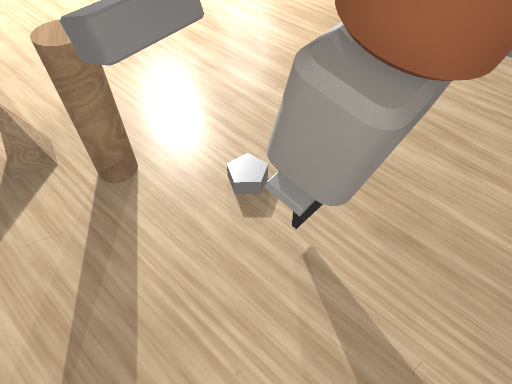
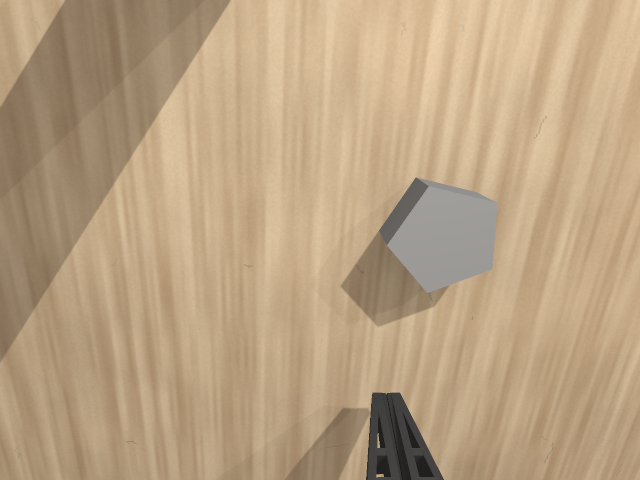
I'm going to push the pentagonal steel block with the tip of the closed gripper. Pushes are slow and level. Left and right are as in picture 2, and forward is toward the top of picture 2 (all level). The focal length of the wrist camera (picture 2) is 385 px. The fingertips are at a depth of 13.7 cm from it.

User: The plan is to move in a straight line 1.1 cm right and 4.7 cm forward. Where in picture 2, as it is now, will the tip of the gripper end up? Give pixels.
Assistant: (427, 273)

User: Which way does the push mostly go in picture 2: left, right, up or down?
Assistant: up

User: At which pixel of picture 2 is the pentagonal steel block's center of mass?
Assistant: (438, 233)

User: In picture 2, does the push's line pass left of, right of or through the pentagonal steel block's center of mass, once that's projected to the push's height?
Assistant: Through it

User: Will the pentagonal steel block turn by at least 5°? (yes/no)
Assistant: no
